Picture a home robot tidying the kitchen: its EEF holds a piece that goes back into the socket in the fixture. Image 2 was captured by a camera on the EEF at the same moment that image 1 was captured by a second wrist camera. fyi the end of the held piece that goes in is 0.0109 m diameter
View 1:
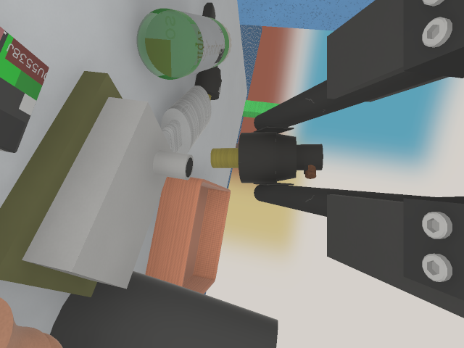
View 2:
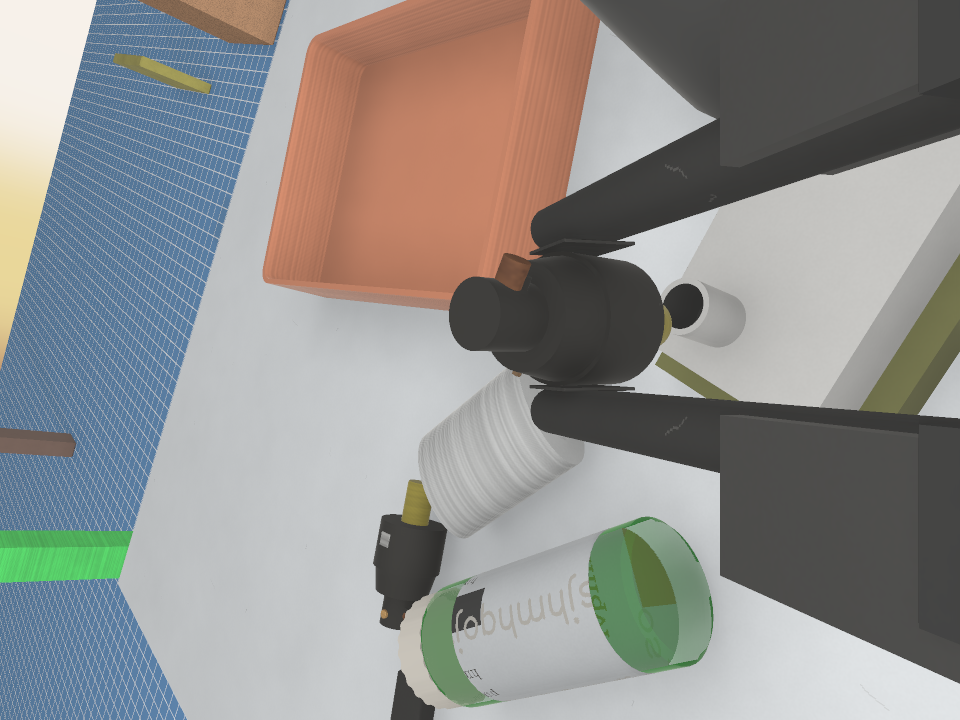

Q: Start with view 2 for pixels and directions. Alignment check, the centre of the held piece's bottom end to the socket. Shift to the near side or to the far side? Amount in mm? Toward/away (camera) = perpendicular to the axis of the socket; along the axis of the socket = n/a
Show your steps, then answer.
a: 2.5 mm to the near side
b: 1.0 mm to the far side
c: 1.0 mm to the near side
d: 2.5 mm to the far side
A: View 2: leading end at [652, 324], socket at [682, 306]
View 1: leading end at [212, 158], socket at [189, 167]
Let g be the gap along the axis, d the offset away from view 2's camera, and s the offset downward in view 2
s ≈ 6.5 mm
In view 2 it looks 4.7 mm out along the axis: 0.56 g + 0.83 d - 0.03 s = 4.7
In view 1 it looks 11.7 mm out along the axis: 0.95 g + 0.3 d + 0.1 s = 11.7
Solving: g = 12.4 mm, d = -2.5 mm
Answer: d
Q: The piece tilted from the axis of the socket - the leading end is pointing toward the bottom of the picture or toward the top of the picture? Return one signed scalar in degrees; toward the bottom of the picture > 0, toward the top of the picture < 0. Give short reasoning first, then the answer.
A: Leading end at [652, 324]
50 mm back along its center line: [500, 315]
If it were straight, that would be at [500, 274]
The difference has a component of 38.3 px toward the bottom of the picture
At about 5.43 px/mm, that's 38.3 / 5.43 = 7.1 mm
Its tail end leans asin(7.1 / 50) = 8° that way, so its leading end points toward the top of the picture
Answer: -8
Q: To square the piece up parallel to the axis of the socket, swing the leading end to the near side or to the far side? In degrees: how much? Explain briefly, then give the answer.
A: Leading end at [652, 324]
50 mm back along its center line: [500, 315]
If it were straight, that would be at [500, 274]
The difference has a component of 11.6 px to the near side
At about 3.72 px/mm, that's 11.6 / 3.72 = 3.1 mm
Its tail end leans asin(3.1 / 50) = 4° that way, so its leading end points to the far side
Answer: 4 degrees to the near side
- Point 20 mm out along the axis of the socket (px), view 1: [224, 173]
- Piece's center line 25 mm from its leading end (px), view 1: [258, 157]
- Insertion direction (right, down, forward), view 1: [-0.97, -0.15, 0.17]
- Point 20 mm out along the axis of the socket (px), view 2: [634, 288]
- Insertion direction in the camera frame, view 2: [0.72, 0.15, 0.68]
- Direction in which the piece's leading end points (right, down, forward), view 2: [0.72, 0.00, 0.69]
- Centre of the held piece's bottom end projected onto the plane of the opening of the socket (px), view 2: [681, 334]
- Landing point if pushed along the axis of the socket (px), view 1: [191, 154]
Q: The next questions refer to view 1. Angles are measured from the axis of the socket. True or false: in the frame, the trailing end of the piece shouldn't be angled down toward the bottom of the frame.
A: False
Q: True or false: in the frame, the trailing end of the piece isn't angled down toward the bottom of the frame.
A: True
